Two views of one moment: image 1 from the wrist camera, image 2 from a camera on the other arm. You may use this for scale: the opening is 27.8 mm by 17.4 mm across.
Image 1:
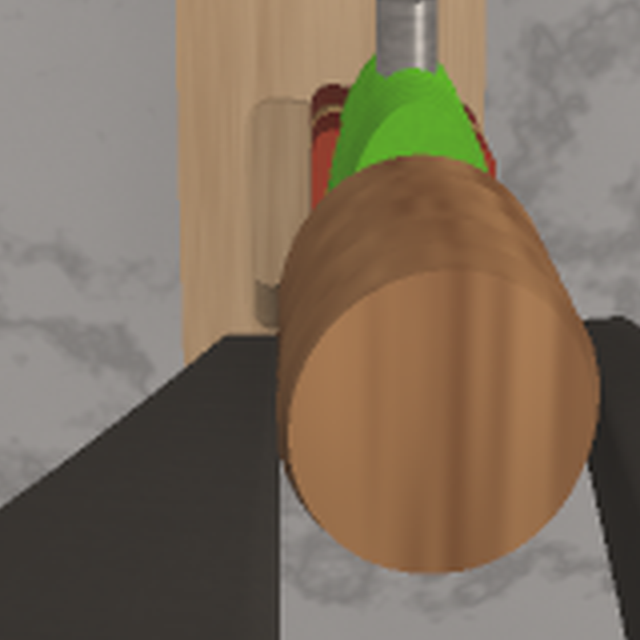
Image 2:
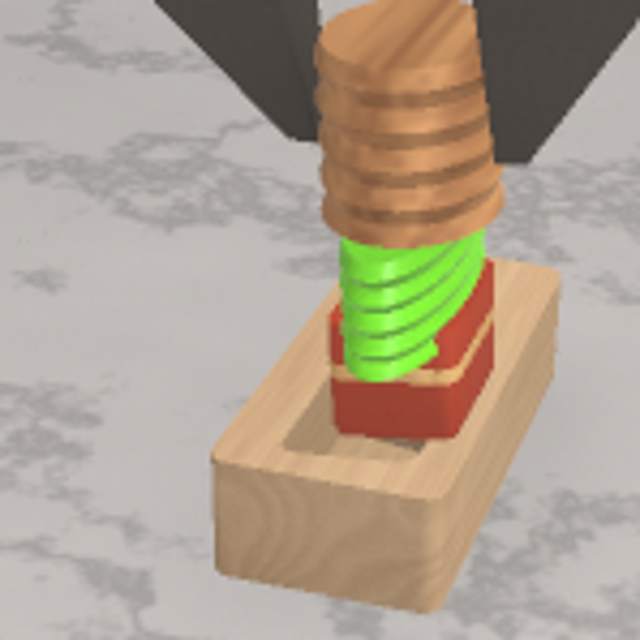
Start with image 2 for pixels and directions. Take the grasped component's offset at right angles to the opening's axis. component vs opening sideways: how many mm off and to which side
6.1 mm, right
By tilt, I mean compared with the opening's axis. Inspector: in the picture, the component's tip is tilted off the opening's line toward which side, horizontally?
Right
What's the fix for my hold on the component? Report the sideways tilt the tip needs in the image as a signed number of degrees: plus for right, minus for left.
-3°
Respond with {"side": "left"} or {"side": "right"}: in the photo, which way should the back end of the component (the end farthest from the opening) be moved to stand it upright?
{"side": "right"}
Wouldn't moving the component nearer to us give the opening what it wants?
Yes
